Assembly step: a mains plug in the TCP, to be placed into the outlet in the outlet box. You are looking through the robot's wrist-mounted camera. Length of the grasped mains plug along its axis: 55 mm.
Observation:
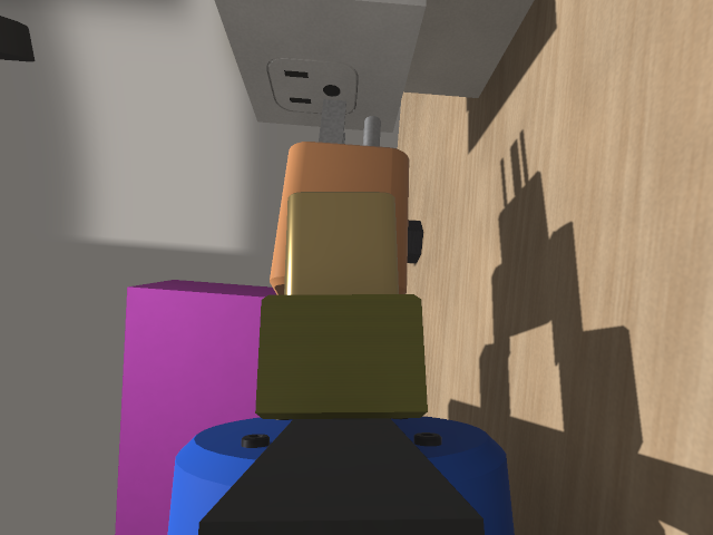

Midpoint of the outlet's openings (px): [314, 89]
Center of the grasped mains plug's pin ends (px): [352, 119]
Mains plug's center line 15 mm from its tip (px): [349, 162]
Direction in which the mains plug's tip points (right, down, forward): [0.07, -0.94, 0.33]
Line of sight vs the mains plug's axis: 48°
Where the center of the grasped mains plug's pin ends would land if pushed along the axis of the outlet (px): [356, 68]
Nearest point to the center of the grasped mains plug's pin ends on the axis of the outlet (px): [309, 136]
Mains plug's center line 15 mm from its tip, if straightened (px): [349, 166]
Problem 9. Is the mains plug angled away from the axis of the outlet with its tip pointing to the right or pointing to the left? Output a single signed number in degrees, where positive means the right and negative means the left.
1
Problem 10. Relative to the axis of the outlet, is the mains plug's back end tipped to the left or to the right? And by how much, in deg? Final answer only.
Left, 1°
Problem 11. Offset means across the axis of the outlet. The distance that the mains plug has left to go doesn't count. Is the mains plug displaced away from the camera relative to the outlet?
No
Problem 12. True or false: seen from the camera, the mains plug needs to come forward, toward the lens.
False
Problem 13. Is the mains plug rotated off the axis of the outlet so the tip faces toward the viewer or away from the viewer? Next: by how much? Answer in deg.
Away, 8°
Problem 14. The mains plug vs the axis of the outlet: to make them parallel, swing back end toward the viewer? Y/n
No
